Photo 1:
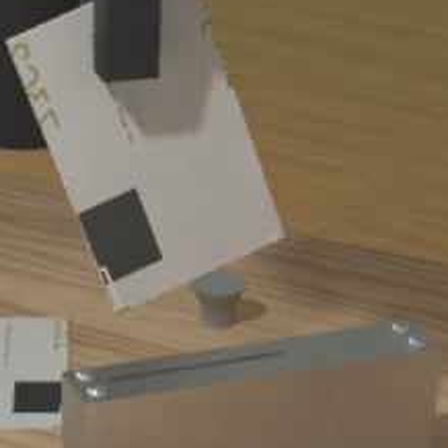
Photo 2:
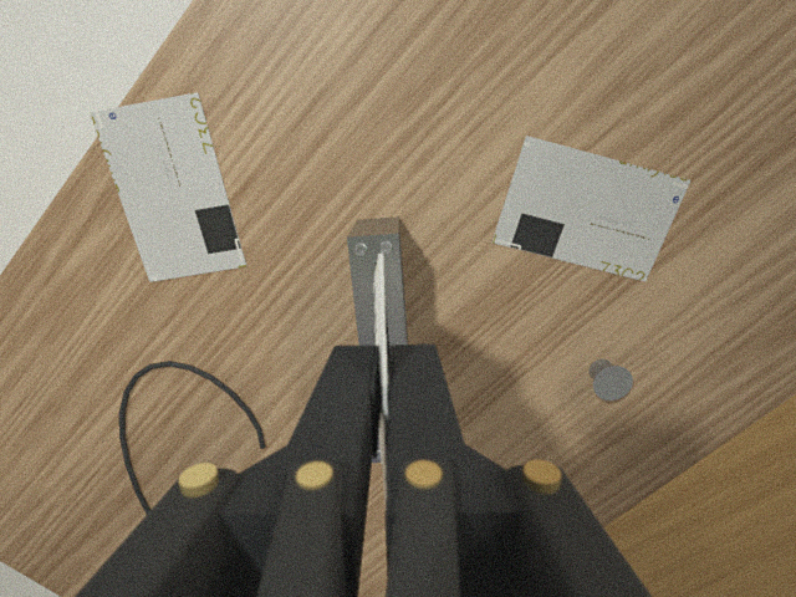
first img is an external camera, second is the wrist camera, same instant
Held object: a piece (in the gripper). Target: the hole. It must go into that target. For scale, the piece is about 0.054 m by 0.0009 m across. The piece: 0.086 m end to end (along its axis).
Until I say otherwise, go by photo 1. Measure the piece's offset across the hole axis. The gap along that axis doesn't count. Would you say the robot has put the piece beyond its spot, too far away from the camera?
No
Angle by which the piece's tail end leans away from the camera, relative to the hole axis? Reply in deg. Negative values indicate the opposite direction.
-2
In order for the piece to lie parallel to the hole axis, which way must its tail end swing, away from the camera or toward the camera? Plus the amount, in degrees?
away, 2°
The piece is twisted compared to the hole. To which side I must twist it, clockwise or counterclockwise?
Counterclockwise
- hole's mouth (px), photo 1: (199,365)
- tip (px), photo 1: (201,275)
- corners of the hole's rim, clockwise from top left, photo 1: (108,377), (283,350), (287,354), (111,381)
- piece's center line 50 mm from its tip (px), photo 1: (142,120)
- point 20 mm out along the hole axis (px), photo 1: (201,304)
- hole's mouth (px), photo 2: (384,323)
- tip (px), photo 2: (377,351)
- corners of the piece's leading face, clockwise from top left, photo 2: (373,284), (376,284), (380,418), (377,418)
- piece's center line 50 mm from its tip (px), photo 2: (380,369)
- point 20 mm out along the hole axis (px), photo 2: (382,342)
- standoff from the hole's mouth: 30 mm
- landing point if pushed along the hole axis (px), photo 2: (380,321)
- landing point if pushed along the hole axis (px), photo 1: (198,368)
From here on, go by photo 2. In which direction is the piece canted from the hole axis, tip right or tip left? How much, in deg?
left, 2°
